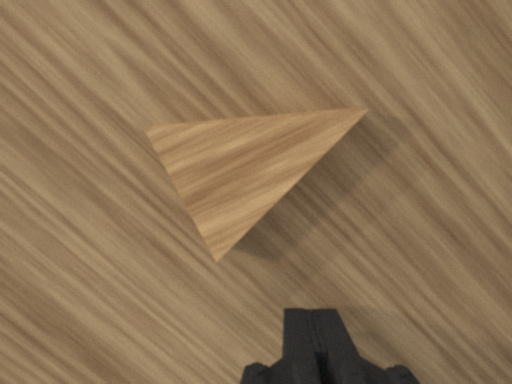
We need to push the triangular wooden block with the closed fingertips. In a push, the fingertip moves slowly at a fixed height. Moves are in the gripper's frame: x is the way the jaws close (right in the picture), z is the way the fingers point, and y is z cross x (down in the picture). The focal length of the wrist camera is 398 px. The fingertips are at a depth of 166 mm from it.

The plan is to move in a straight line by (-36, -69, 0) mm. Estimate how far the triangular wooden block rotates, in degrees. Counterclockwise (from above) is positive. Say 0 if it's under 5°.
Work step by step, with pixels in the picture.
The push goes from (309, 331) to (222, 167).
In the picture, it goes mostly up.
The center of mass is at (242, 165).
The push's line passes left of the center of mass.
Pushing up, left of the center of mass, turns it clockwise.
Answer: -48
